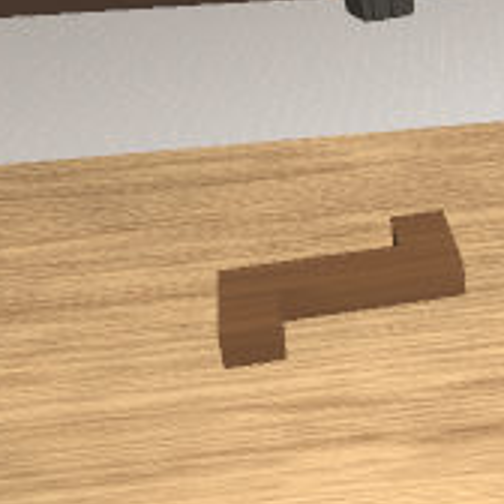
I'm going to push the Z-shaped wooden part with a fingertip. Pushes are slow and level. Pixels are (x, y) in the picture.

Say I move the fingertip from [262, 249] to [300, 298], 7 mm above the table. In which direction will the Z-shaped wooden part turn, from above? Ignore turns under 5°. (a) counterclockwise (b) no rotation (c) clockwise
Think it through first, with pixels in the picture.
In the picture, it goes mostly down.
The center of mass is at [342, 282].
The push's line passes left of the center of mass.
Pushing down, left of the center of mass, turns it counterclockwise.
Answer: a
